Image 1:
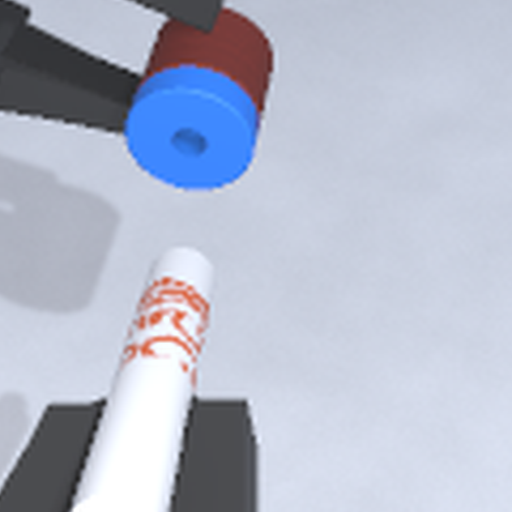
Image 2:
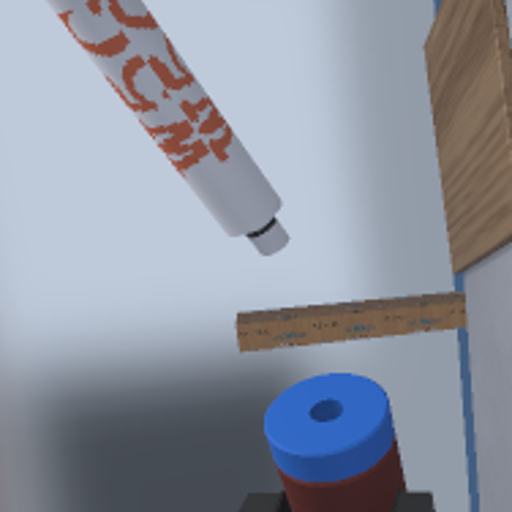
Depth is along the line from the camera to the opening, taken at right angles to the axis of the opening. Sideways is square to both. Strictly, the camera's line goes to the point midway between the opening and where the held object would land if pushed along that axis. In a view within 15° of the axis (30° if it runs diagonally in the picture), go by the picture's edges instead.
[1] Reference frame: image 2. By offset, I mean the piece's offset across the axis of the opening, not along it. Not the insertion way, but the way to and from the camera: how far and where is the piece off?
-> 4 mm too far from the camera

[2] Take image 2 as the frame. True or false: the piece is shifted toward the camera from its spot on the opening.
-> False

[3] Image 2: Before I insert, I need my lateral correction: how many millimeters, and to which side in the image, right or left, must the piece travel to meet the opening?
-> 1 mm, right

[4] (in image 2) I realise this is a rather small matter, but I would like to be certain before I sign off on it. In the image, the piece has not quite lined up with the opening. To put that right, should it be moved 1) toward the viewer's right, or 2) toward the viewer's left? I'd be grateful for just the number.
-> 1

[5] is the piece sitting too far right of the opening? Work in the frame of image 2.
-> no

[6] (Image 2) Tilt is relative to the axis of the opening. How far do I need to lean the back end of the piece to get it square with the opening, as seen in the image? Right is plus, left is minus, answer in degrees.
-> 19.6°
